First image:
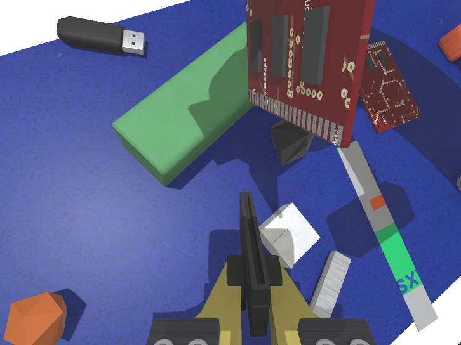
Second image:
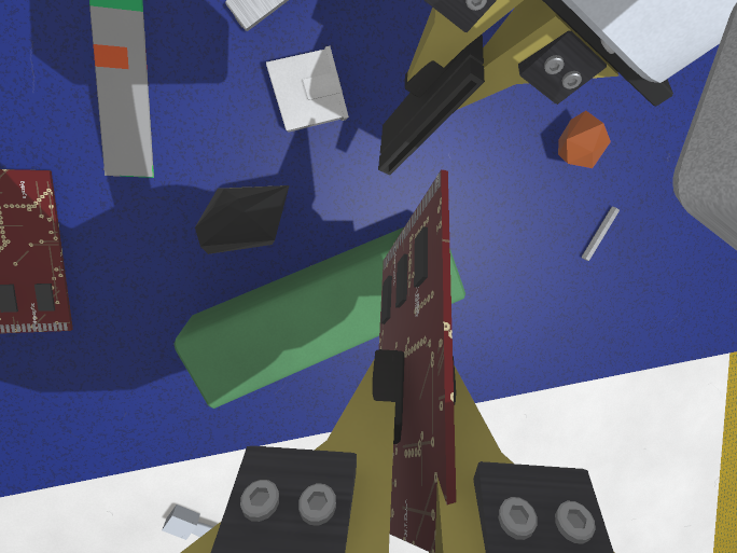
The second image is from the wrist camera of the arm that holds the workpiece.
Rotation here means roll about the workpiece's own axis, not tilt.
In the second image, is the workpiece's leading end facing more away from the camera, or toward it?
away

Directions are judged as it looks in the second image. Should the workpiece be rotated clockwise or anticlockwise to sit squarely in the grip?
anticlockwise
